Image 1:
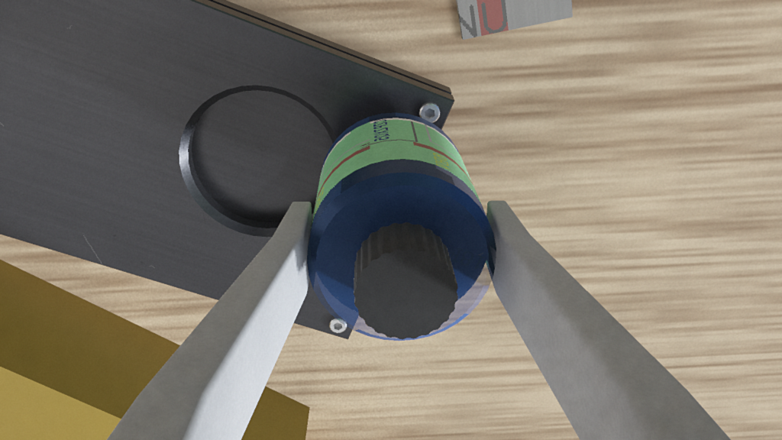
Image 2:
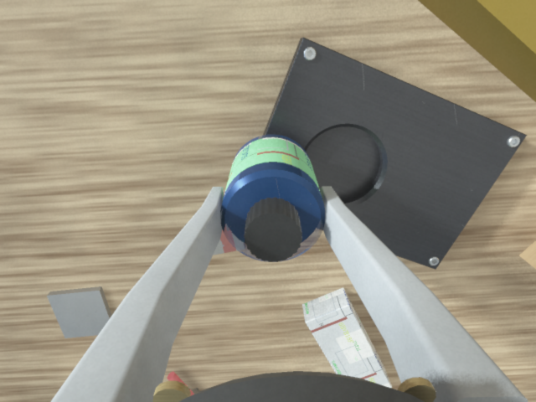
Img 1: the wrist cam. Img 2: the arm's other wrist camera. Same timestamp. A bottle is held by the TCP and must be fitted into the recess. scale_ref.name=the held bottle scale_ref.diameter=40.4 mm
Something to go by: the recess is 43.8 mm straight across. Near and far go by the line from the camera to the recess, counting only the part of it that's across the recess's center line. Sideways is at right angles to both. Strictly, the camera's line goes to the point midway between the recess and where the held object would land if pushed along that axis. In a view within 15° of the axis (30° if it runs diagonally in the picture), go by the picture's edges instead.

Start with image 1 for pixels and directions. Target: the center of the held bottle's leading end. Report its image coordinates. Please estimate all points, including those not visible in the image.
[392, 180]

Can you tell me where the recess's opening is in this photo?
[261, 165]

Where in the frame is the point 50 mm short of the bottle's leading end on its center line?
[402, 264]

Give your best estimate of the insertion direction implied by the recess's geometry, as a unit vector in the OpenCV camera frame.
[-0.02, -0.45, 0.89]

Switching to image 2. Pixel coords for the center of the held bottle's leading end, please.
[271, 172]

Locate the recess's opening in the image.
[342, 168]

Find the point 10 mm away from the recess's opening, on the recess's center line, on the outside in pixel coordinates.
[347, 174]

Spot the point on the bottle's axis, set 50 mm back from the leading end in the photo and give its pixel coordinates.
[272, 220]

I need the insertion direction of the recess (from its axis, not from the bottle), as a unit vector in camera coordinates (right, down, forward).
[-0.02, -0.39, 0.92]

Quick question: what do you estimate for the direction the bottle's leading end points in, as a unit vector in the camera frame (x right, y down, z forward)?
[0.00, -0.43, 0.90]

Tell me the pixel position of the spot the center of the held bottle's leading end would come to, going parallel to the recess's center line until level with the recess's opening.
[271, 166]

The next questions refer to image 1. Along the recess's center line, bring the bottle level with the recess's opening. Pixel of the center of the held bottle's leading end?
[392, 168]

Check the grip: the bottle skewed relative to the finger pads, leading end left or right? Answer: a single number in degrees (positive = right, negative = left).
-1

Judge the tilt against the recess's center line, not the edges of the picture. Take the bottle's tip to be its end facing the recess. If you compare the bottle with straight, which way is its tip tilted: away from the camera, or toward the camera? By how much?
Away from the camera, 3 degrees

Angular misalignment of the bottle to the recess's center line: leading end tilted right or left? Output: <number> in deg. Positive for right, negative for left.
-1

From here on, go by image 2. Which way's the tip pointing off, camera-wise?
Toward the camera.

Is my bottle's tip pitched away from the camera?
No.
